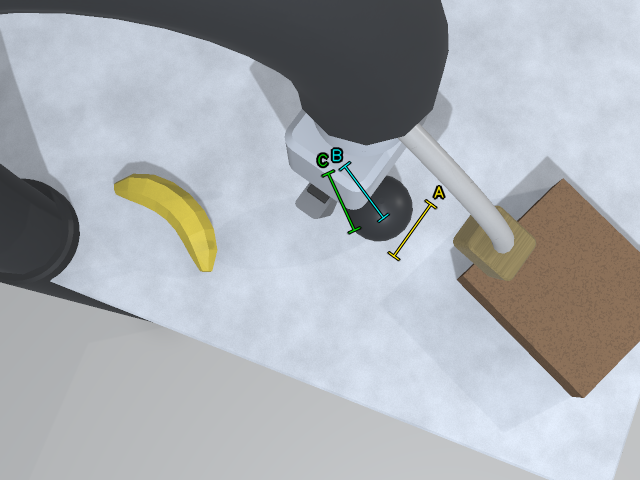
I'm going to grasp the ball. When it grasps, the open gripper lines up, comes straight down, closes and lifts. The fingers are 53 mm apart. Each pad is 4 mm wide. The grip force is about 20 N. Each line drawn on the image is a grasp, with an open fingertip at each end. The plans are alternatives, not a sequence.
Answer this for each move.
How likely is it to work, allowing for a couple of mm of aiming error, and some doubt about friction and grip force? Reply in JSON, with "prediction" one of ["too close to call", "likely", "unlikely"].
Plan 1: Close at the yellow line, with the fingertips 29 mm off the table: {"prediction": "unlikely"}
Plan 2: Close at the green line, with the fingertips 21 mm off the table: {"prediction": "unlikely"}
